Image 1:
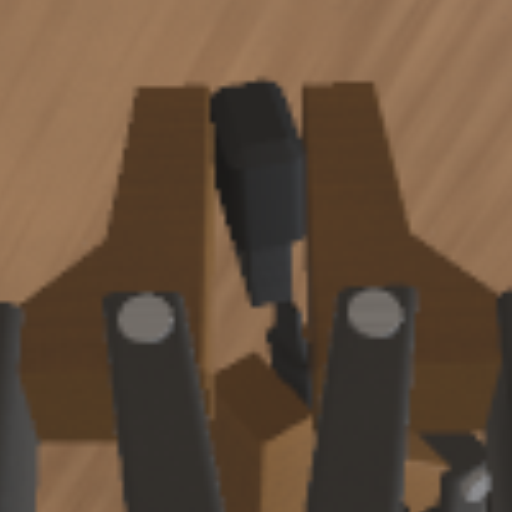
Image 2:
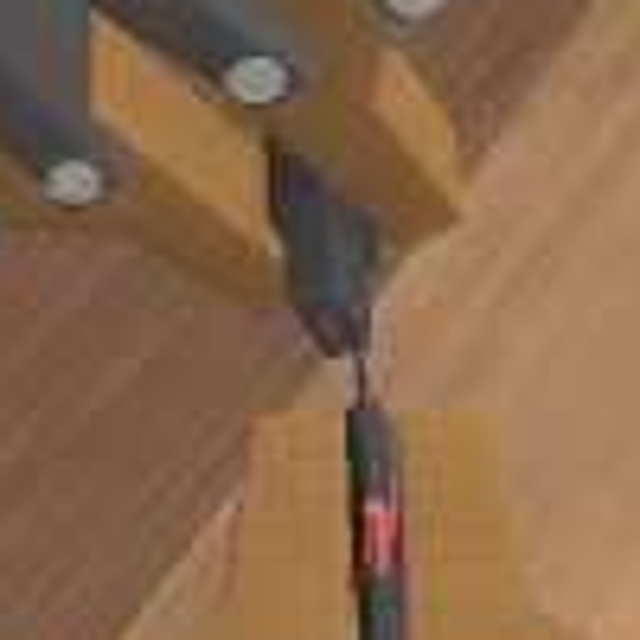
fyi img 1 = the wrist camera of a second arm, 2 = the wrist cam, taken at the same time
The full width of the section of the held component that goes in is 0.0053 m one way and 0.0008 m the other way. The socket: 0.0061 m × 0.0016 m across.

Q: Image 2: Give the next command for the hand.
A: Tilt the held component's back end 5° further from the camera, pivoting on its leading end. Twist it 21° anticlockwise, as seen from its back end. Shift the held component 2 mm to the left and 1 mm further from the camera. Then guide it straight in.
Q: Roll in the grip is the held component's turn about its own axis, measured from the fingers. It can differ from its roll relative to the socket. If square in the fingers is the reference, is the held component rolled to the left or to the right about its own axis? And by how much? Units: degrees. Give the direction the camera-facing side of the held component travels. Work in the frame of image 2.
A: Can't tell exactly from this view: somewhere between 25° left and 5° right. A closer look or another angle would help.
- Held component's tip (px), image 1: [285, 298]
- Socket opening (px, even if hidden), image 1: [263, 275]
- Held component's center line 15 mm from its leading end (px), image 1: [295, 385]
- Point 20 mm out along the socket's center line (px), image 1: [269, 385]
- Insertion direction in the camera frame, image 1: [-0.01, -0.73, -0.69]
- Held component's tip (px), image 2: [360, 363]
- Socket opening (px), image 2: [330, 326]
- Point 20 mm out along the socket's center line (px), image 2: [339, 506]
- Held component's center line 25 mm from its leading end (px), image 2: [377, 587]
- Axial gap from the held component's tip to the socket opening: 5 mm
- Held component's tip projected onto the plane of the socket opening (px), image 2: [357, 320]
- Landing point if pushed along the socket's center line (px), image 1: [284, 268]
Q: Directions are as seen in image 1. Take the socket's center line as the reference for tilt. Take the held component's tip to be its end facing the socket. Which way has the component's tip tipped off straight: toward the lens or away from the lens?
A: Away from the lens, by 4°.
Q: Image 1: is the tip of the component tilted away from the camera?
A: yes
